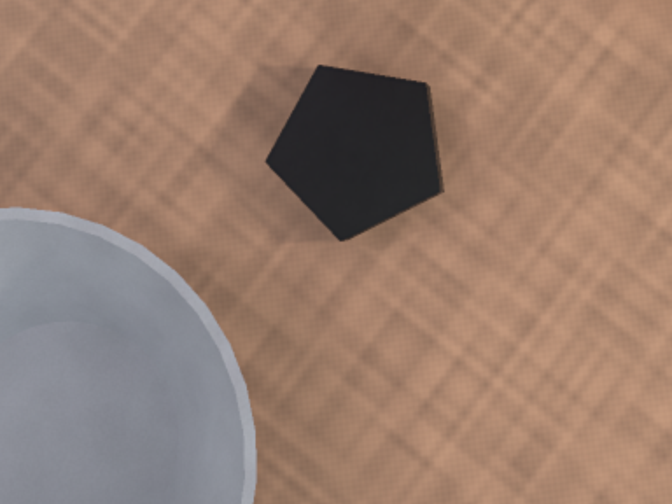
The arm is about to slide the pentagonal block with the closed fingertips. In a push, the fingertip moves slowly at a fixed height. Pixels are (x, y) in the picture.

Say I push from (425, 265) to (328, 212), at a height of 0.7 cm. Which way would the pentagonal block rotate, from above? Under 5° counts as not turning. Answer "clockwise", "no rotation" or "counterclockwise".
clockwise
